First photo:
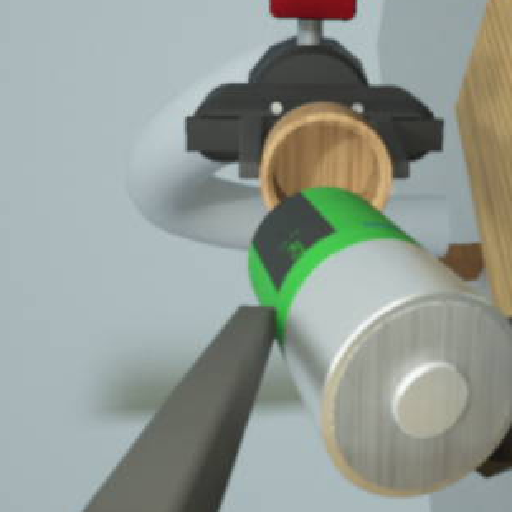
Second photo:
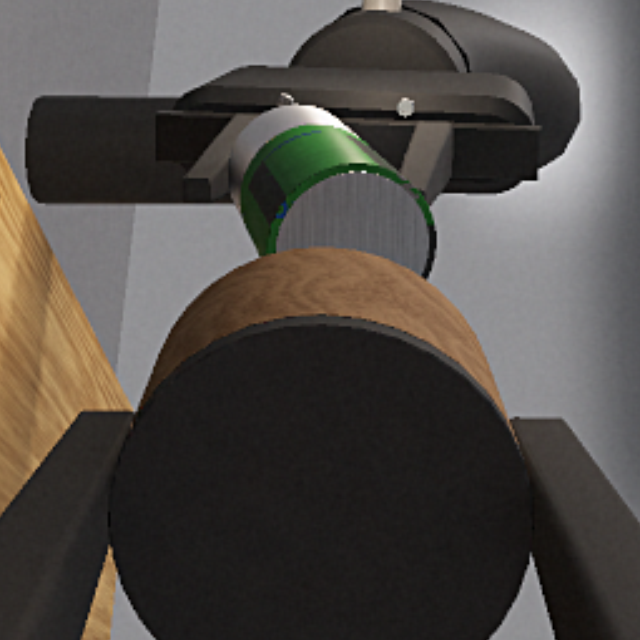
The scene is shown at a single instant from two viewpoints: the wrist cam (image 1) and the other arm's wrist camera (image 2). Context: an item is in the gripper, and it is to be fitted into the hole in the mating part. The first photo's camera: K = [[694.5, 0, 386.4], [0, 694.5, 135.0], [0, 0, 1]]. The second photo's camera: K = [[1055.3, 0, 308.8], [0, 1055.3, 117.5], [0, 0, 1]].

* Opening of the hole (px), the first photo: [327, 178]
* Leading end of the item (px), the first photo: [320, 256]
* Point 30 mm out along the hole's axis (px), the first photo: [333, 206]
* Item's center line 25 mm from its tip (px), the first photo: [353, 300]
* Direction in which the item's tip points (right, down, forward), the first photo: [-0.35, -0.18, 0.92]
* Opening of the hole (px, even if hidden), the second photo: [321, 411]
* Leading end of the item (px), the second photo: [353, 248]
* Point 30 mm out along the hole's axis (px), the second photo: [322, 322]
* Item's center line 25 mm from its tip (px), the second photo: [325, 211]
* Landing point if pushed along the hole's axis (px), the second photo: [366, 413]
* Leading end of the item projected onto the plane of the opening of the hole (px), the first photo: [309, 179]

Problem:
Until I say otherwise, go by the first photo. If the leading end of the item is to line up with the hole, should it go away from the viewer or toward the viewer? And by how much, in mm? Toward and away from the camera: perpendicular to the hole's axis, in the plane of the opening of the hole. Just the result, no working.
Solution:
Away, 1 mm

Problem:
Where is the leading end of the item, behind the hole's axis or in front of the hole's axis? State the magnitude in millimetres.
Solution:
In front, 1 mm

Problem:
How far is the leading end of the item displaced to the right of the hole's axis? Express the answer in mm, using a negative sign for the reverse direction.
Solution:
-5

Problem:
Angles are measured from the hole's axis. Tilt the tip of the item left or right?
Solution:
Right

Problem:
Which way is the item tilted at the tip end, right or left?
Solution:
Left
